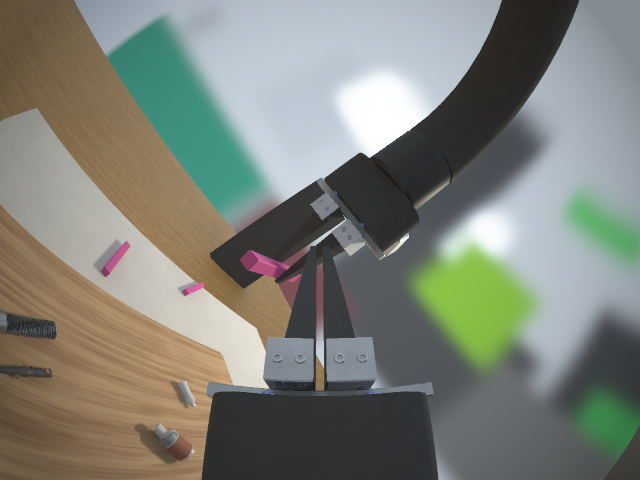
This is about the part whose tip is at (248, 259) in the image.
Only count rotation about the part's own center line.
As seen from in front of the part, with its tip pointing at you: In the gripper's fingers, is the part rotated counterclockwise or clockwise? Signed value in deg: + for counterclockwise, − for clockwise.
9
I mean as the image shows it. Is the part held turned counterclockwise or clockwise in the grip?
Counterclockwise
